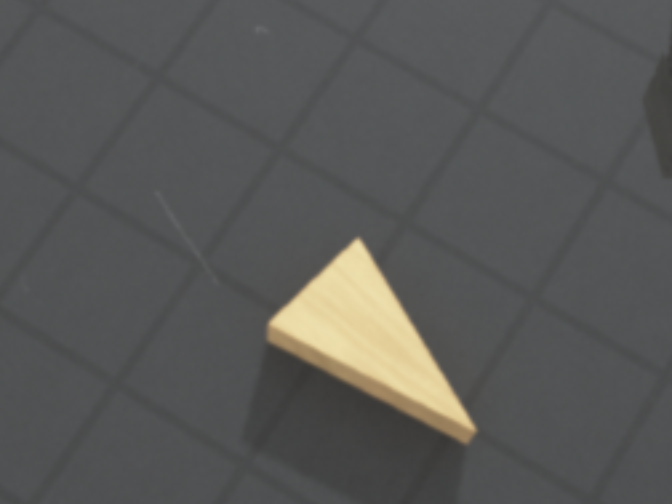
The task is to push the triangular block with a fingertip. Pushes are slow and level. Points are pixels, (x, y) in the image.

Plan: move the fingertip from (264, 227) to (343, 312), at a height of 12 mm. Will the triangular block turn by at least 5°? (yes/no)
no
